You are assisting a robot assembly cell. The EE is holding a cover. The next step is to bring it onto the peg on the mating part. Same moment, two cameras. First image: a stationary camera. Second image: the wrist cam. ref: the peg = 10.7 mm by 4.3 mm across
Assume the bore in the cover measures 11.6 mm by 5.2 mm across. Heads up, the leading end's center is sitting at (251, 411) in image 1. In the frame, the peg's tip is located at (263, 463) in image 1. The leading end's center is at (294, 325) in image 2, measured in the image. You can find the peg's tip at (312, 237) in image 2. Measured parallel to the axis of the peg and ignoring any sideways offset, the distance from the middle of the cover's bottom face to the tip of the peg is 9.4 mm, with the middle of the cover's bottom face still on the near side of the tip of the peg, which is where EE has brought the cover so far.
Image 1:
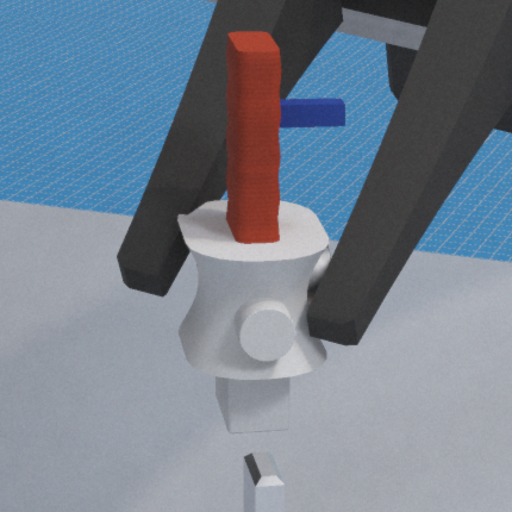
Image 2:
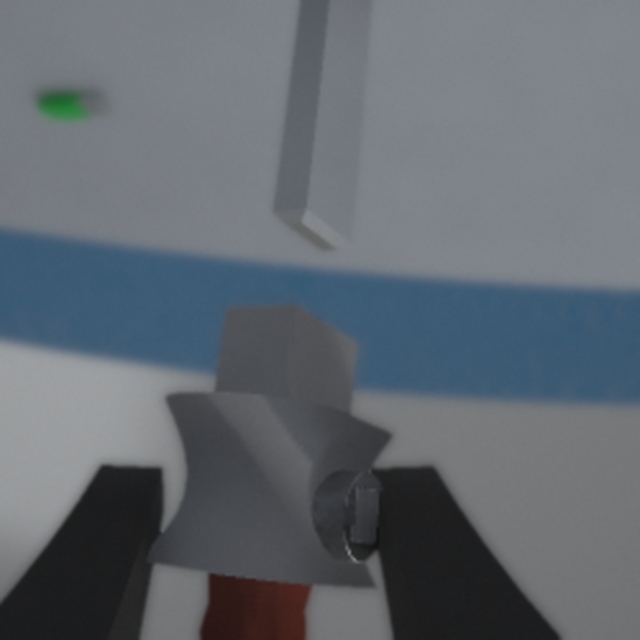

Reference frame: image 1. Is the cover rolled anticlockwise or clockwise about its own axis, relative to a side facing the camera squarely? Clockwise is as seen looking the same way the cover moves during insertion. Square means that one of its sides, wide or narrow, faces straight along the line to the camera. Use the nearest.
anticlockwise

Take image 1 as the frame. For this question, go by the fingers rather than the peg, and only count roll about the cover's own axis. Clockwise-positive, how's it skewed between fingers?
-30°

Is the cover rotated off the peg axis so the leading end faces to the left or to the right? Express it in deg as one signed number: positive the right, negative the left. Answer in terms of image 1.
0

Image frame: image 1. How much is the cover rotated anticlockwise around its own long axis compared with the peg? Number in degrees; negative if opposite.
-1

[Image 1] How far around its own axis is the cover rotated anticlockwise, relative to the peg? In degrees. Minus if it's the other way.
-1

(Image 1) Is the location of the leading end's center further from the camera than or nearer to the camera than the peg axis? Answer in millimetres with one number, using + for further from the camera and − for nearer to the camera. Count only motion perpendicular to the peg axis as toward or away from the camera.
-2.5
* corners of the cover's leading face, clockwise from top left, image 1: (214, 393), (273, 390), (290, 431), (228, 434)
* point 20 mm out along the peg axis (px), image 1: (264, 337)
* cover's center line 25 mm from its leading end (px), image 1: (252, 248)
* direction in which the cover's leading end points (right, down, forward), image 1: [-0.04, 0.94, 0.33]
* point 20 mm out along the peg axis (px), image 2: (291, 415)
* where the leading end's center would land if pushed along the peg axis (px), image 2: (304, 246)
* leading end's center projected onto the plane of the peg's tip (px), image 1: (251, 471)
